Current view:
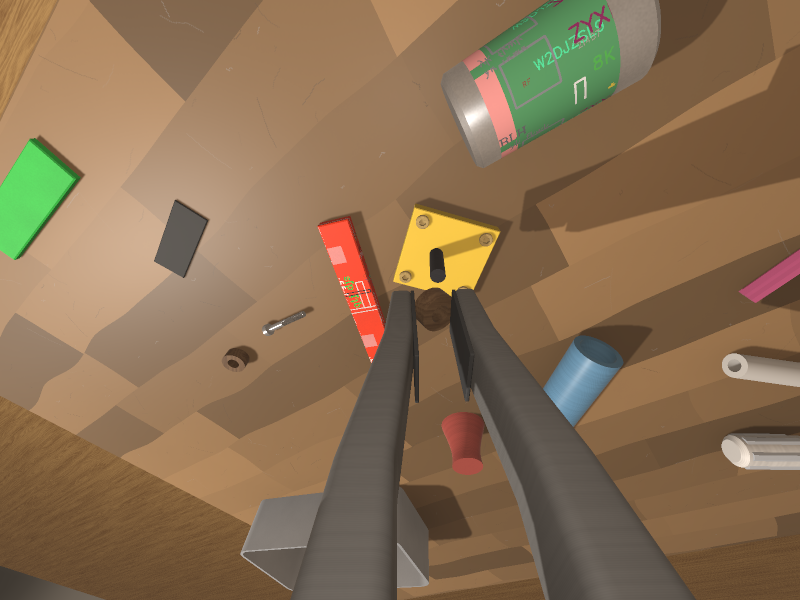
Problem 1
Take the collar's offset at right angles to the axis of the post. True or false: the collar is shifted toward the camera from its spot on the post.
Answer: False
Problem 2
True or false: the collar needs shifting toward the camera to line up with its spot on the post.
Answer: True
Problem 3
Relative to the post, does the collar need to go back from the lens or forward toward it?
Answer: Forward toward the lens, 1 mm.
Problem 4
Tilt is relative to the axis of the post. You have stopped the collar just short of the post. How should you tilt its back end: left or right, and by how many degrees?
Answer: Left, 33°
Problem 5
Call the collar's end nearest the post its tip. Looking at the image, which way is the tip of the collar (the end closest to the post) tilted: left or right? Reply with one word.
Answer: left
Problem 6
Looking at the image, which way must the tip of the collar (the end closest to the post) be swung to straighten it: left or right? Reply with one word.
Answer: right
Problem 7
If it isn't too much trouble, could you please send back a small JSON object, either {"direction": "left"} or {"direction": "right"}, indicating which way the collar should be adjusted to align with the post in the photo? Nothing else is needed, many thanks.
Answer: {"direction": "right"}
